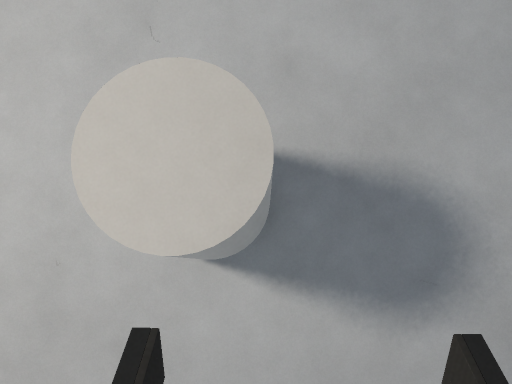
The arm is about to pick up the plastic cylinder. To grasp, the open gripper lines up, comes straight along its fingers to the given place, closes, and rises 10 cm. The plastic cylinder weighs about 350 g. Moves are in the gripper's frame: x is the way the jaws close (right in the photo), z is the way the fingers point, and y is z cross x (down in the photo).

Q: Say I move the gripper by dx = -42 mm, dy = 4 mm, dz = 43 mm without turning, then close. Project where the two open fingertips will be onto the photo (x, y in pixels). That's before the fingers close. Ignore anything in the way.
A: (63, 262) and (273, 266)

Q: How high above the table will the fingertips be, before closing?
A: 105 mm

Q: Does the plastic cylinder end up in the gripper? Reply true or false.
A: false

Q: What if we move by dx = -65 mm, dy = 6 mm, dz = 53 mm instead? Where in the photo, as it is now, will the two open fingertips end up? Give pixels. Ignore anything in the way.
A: (11, 248) and (208, 252)

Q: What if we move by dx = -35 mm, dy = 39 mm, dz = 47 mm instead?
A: (102, 334) and (290, 338)

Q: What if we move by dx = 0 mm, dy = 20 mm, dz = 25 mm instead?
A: (183, 341) and (408, 345)

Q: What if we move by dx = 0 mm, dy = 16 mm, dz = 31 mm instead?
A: (186, 316) and (405, 321)
